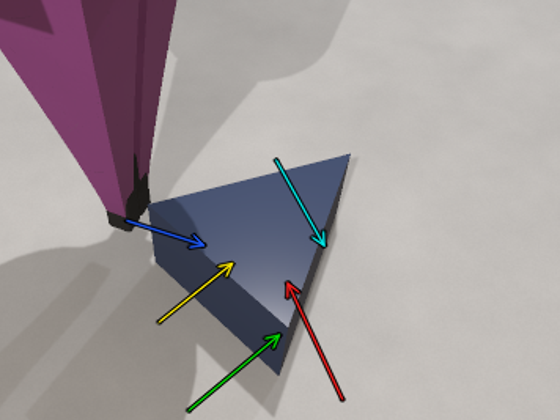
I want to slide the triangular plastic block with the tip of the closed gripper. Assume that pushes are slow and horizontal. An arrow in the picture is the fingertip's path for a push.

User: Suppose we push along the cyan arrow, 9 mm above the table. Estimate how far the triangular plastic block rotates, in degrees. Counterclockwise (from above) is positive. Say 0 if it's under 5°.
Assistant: -39

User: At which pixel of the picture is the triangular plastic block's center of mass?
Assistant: (260, 252)

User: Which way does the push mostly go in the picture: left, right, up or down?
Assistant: down
